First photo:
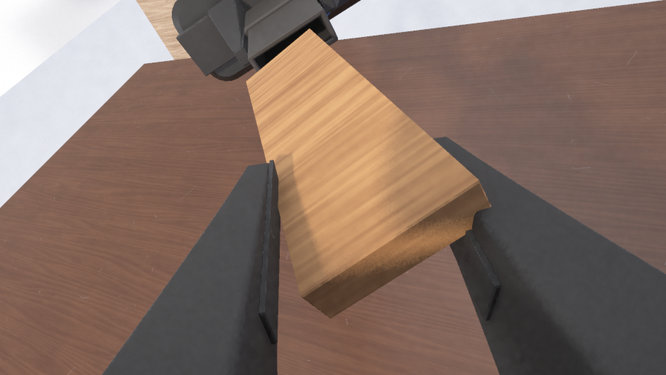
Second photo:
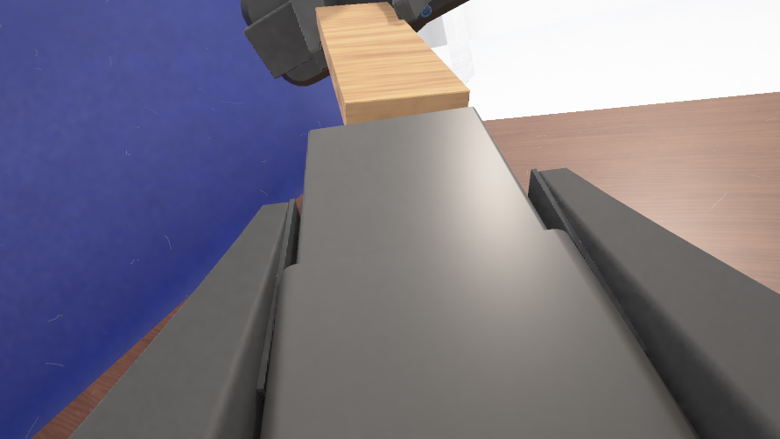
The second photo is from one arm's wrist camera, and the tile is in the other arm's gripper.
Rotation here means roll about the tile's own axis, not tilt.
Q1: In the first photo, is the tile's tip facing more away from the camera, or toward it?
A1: Away
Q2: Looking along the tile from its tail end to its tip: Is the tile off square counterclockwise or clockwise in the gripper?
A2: Counterclockwise
